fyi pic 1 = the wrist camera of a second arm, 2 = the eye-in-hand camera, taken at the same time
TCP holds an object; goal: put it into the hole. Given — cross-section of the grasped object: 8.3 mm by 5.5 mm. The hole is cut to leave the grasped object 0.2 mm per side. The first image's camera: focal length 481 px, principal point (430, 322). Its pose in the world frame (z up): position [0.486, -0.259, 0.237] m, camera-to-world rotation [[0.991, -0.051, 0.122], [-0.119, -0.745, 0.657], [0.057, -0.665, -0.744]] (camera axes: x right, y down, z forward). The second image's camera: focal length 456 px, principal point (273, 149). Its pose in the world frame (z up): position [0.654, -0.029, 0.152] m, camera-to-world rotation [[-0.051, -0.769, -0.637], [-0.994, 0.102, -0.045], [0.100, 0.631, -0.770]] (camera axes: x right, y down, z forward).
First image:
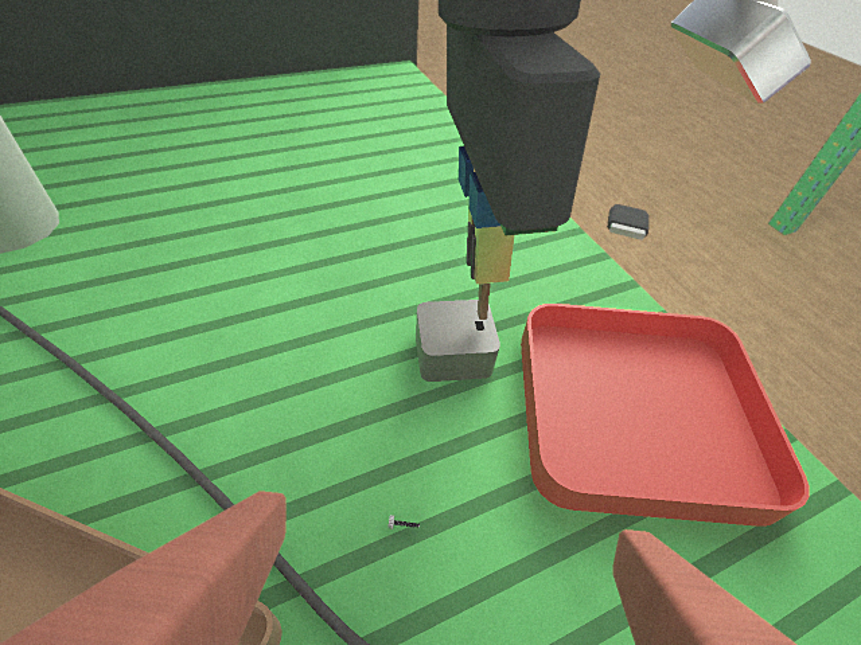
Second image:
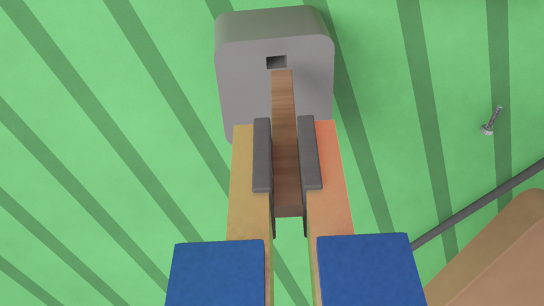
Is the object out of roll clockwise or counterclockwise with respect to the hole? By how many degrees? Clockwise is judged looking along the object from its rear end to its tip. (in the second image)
1° counterclockwise
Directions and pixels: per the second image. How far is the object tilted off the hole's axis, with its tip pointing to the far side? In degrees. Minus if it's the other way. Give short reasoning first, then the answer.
Tip at (281, 75)
50 mm back along its center line: (286, 166)
If it were straight, that would be at (299, 157)
The difference has a component of 6.1 px to the far side
At about 2.4 px/mm, that's 6.1 / 2.4 = 2.5 mm
Its rear end leans asin(2.5 / 50) = 3° that way, so its tip points to the near side
So: -3
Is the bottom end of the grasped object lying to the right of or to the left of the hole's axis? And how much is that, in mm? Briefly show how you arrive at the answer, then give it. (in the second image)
Tip at (281, 75), hole at (276, 62)
Gap along the axis ≈ 11.1 mm
Pushed straight in, it lands at (278, 62)
Its miss has a component of 1.5 px right
Scale that way ≈ 2.43 px/mm
Offset = 1.5 / 2.43 = 0.6 mm
So: 0.6 mm right
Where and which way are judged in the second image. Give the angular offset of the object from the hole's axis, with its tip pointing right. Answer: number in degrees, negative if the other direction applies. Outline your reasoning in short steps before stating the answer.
Tip at (281, 75)
50 mm back along its center line: (286, 166)
If it were straight, that would be at (299, 157)
The difference has a component of 15.2 px left
At about 3.22 px/mm, that's 15.2 / 3.22 = 4.7 mm
Its rear end leans asin(4.7 / 50) = 5° that way, so its tip points right
So: 5
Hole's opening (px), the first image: (479, 325)
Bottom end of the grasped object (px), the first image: (482, 315)
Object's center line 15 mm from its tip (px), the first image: (483, 299)
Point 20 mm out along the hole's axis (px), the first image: (483, 306)
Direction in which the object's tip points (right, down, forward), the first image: [0.02, 0.72, 0.69]
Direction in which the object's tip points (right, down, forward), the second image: [-0.02, -0.69, 0.73]
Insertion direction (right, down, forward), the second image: [-0.10, -0.63, 0.77]
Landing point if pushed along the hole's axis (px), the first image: (480, 326)
